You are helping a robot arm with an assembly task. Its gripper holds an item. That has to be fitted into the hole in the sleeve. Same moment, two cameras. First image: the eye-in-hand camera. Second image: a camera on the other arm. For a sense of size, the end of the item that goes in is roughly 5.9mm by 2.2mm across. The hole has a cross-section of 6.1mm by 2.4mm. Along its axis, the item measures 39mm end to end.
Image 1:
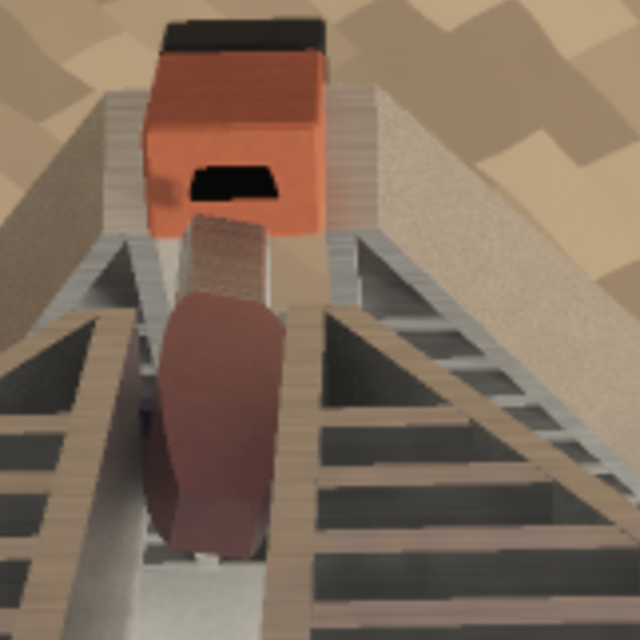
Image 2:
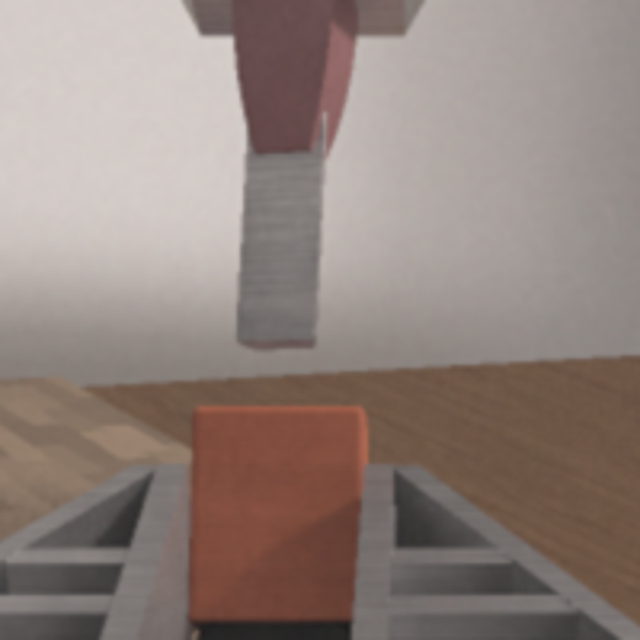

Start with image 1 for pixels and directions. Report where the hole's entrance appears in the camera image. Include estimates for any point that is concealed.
[233, 183]
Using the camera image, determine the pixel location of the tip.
[227, 233]
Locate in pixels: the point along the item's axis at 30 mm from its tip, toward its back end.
[217, 448]
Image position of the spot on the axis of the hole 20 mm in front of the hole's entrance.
[216, 310]
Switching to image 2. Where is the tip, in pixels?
[279, 344]
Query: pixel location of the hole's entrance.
[282, 419]
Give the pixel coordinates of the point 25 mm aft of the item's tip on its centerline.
[296, 12]
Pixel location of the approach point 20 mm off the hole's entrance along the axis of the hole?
[286, 150]
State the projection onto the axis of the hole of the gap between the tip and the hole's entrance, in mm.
5 mm
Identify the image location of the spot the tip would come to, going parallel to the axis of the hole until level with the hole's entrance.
[278, 414]
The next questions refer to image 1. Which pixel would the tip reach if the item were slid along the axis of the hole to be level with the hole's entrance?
[231, 204]
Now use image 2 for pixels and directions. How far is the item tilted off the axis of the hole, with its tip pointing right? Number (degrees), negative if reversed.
-2
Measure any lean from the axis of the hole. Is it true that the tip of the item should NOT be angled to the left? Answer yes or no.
yes
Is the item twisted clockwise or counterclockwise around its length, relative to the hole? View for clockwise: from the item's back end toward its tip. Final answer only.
clockwise
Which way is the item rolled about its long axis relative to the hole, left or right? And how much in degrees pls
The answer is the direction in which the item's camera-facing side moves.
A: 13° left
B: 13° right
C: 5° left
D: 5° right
A
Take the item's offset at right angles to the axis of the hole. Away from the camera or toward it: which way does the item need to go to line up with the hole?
away
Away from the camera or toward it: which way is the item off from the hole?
toward
